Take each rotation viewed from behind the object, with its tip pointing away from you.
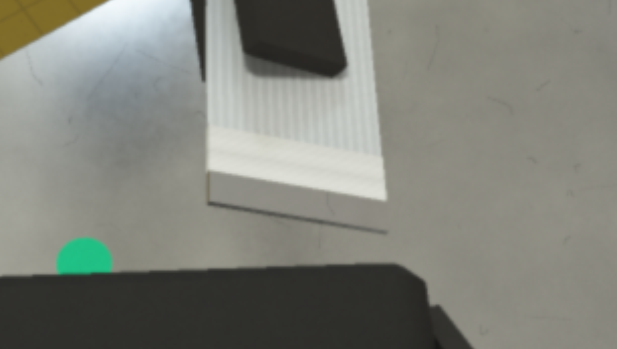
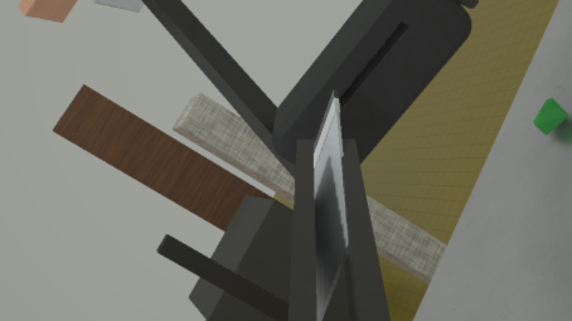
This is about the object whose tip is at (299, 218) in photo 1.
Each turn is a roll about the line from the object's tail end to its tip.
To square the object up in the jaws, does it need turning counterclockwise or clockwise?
counterclockwise
